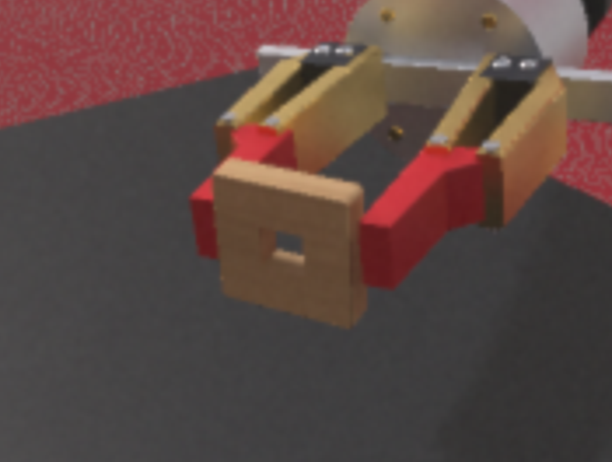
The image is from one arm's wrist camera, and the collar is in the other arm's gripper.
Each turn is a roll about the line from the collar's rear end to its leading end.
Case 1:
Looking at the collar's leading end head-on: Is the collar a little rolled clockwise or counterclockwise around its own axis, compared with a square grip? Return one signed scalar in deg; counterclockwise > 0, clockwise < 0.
-4
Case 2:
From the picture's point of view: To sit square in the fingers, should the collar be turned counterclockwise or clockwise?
Counterclockwise
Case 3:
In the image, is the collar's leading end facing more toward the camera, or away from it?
Toward
